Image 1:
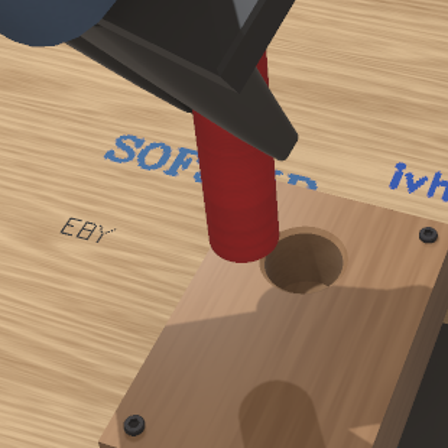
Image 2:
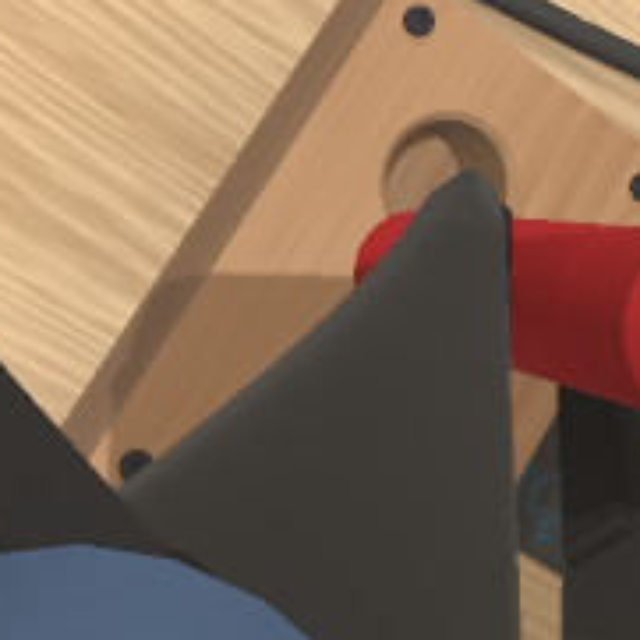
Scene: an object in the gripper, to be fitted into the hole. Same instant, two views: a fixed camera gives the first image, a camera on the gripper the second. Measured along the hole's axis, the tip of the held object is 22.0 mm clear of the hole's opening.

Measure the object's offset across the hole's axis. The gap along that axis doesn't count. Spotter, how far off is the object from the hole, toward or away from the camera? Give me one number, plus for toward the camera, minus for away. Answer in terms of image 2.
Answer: +13.1 mm

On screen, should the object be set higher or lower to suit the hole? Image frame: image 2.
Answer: higher

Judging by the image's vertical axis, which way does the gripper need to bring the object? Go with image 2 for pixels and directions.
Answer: Up

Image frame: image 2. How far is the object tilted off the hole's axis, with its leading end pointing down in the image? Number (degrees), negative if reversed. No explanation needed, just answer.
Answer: 0

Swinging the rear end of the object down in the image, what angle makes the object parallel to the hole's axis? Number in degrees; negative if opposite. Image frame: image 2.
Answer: 0
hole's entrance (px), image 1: (303, 259)
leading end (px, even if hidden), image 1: (244, 239)
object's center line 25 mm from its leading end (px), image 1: (236, 155)
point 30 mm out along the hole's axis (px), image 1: (298, 168)
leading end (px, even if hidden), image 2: (409, 272)
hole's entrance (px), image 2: (450, 185)
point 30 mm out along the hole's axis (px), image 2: (545, 187)
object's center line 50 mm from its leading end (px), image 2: (607, 309)
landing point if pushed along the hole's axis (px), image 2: (352, 261)
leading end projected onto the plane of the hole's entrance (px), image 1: (251, 305)

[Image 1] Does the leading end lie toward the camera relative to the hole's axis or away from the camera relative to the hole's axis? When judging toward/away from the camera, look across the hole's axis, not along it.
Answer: toward

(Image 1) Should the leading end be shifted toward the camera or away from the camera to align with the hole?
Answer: away
